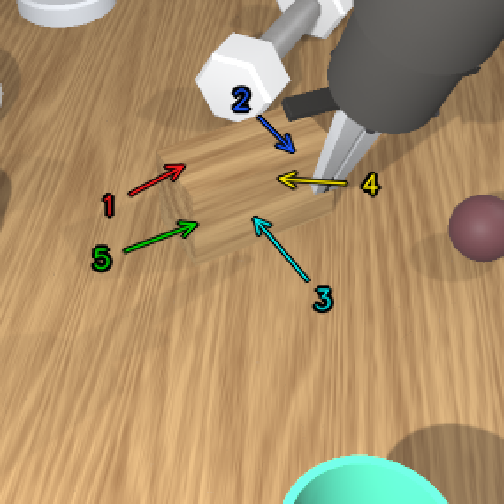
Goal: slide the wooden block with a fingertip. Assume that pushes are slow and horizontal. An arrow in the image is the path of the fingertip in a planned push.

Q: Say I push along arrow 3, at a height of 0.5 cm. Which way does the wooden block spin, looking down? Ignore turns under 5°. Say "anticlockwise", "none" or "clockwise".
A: none
